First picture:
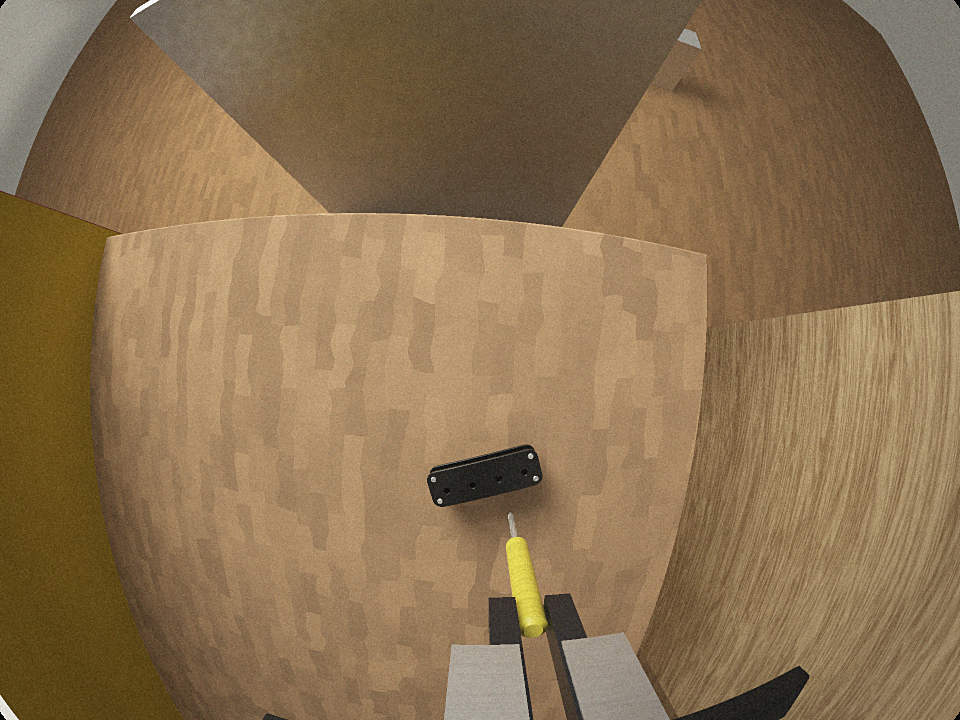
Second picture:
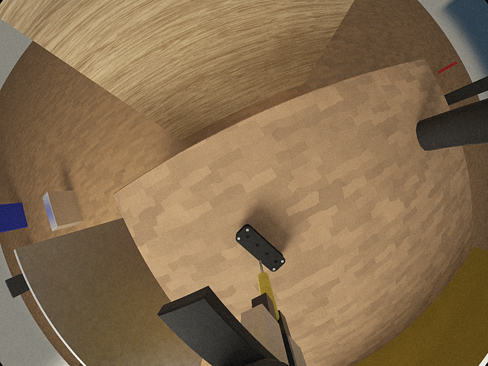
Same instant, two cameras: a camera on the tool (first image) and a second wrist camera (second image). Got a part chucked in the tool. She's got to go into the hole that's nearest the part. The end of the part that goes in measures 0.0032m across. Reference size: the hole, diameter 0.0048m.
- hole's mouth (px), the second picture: (257, 245)
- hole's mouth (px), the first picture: (498, 479)
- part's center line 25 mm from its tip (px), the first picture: (513, 531)
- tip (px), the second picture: (259, 259)
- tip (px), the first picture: (510, 512)
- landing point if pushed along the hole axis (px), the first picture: (503, 479)
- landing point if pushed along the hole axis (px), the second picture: (256, 243)
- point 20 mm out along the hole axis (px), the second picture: (258, 249)
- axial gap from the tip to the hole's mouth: 62 mm
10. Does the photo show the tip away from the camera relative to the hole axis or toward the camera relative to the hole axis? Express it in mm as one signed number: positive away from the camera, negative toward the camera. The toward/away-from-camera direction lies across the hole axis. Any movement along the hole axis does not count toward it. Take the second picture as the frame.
-4
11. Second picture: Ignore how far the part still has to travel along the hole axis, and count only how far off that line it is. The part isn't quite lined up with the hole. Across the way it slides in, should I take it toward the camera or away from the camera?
away
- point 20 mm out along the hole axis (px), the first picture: (499, 488)
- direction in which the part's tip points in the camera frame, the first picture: [0.00, 0.00, 1.00]
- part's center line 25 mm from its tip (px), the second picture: (261, 269)
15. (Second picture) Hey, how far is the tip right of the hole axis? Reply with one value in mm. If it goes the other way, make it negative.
-1
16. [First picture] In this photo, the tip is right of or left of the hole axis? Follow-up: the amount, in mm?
right, 4 mm
